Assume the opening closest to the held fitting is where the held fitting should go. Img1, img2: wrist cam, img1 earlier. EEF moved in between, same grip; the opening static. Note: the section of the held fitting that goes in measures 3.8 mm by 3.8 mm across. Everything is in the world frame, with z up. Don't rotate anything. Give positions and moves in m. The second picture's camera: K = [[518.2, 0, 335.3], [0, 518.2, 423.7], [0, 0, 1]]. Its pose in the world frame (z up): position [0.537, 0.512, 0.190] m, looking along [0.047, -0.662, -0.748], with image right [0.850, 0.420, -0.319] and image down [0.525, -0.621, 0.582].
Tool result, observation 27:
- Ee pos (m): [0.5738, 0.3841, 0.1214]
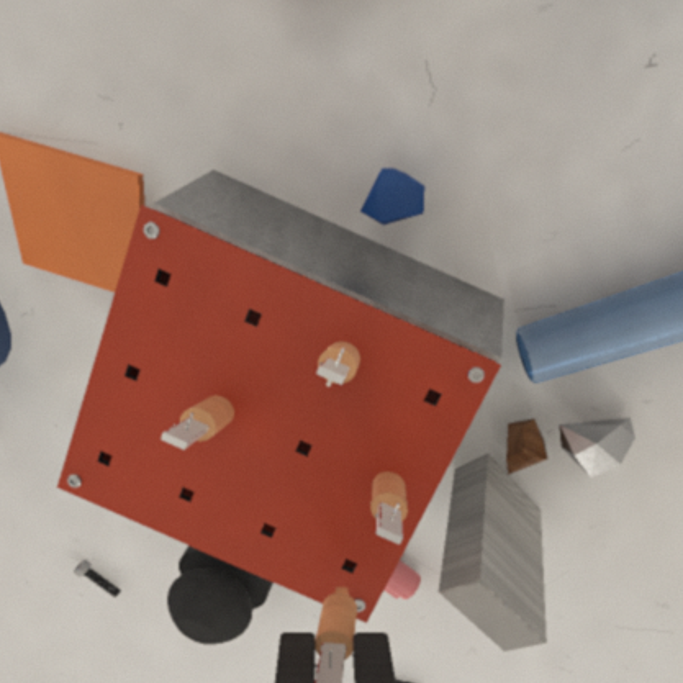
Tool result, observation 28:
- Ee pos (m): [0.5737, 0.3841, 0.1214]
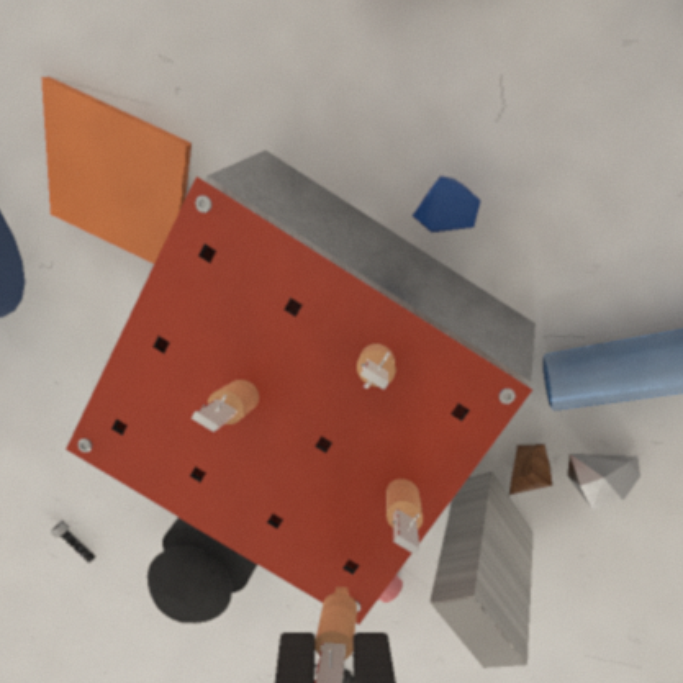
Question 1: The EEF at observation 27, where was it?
[0.5738, 0.3841, 0.1214]

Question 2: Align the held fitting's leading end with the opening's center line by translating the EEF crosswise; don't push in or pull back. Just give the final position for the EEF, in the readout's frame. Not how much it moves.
[0.5737, 0.3876, 0.1197]

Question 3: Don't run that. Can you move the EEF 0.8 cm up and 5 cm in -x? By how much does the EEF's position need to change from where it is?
[-0.0500, 0.0000, 0.0080]
